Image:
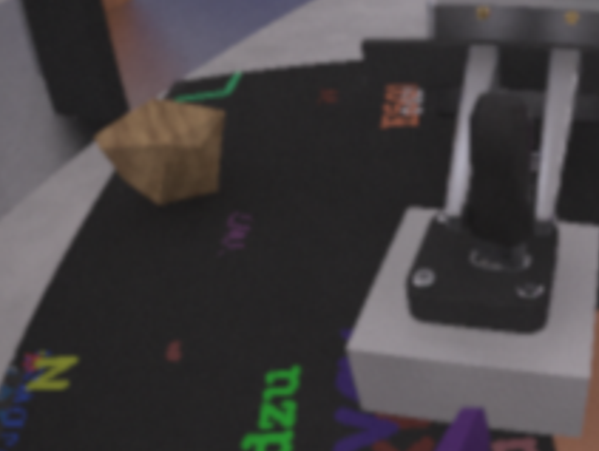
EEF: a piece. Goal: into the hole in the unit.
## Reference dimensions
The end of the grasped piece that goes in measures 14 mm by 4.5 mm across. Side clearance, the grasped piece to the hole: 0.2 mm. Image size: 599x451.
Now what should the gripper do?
Roll the piece 14° counterclockwise, as seen from its back end. Then slide it straight in.
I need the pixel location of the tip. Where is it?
(499, 260)
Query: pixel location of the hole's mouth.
(499, 261)
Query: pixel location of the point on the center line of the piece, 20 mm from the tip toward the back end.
(499, 202)
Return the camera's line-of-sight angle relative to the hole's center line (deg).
50
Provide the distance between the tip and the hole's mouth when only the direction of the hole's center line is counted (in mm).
0.2
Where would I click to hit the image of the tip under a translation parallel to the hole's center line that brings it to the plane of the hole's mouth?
(499, 261)
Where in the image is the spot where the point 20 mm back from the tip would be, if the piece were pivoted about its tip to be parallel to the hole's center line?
(499, 202)
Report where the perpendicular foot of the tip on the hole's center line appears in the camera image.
(499, 260)
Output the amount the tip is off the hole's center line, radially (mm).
0.1
